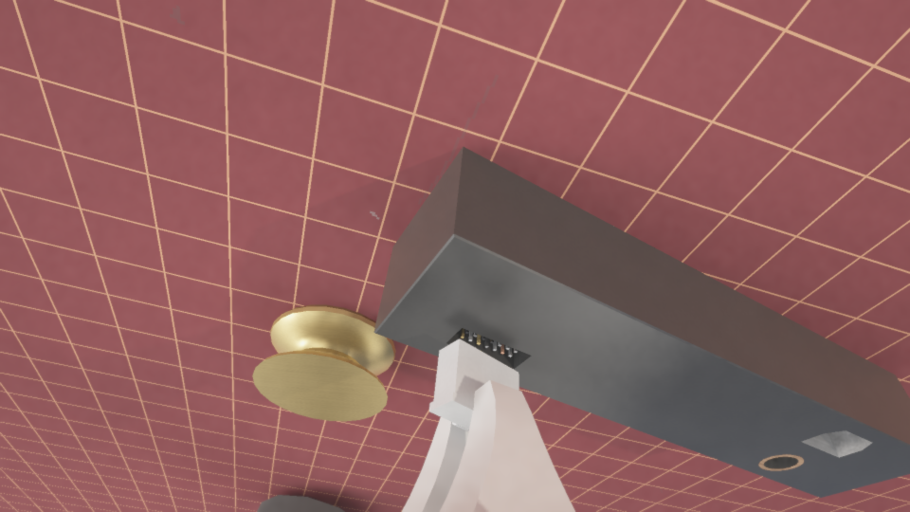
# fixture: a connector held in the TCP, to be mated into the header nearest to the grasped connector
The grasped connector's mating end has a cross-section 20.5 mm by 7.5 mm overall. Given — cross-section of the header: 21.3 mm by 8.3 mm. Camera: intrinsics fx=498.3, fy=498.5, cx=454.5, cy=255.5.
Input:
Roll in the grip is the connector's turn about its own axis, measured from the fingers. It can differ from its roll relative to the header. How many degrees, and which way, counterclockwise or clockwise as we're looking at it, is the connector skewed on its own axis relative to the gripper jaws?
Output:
11.8 degrees clockwise
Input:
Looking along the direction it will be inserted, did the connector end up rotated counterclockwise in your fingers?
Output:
No
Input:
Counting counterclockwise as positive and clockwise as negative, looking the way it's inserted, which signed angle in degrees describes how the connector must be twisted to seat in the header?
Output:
11.8°
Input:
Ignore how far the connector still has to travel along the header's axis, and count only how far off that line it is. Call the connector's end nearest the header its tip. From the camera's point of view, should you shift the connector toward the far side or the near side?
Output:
The far side
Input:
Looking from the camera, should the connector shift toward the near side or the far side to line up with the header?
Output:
Far side
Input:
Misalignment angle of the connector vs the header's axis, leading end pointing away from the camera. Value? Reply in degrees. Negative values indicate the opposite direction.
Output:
-0.3
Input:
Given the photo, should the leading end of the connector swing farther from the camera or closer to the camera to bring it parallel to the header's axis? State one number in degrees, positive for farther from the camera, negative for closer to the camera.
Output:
0.3
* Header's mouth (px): (489,349)
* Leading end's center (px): (479,360)
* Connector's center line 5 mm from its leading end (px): (479,378)
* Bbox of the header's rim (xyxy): [445, 327, 531, 369]
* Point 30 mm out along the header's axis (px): (485,465)
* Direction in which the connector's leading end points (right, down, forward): [0.08, -0.72, 0.69]
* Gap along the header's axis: 4 mm
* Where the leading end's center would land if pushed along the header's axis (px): (480,346)
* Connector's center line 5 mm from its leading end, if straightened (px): (479,378)
